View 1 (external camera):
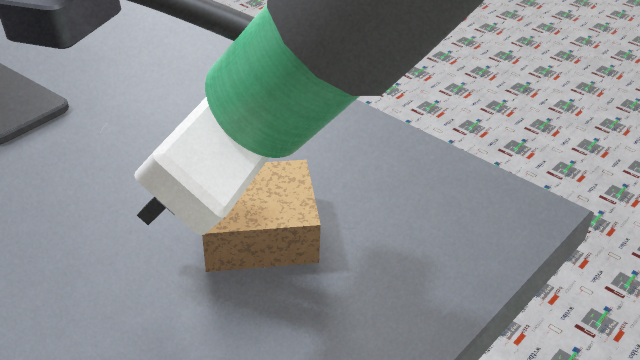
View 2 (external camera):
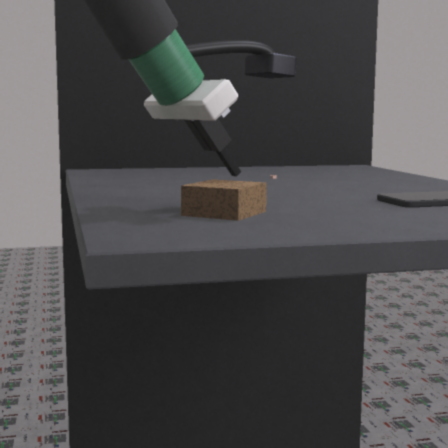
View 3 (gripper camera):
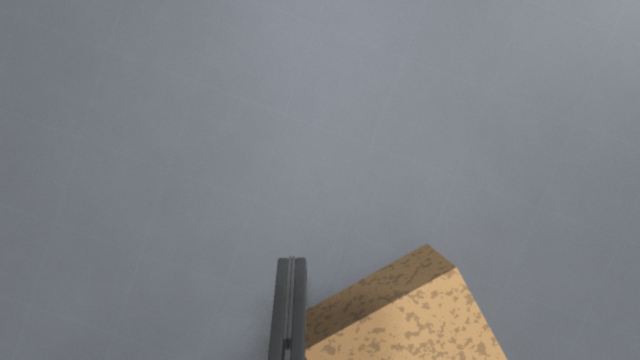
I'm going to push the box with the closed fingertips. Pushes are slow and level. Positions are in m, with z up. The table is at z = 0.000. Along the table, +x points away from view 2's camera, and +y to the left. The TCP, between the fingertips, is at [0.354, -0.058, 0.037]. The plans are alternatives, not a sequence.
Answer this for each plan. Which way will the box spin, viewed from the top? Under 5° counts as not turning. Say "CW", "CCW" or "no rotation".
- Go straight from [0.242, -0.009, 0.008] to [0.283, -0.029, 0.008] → CW
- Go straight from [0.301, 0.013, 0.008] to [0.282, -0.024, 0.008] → CCW
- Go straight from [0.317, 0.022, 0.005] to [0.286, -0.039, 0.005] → no rotation
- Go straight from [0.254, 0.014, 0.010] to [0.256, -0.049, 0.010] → CCW
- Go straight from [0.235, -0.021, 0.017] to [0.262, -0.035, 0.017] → no rotation
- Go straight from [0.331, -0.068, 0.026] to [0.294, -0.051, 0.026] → no rotation
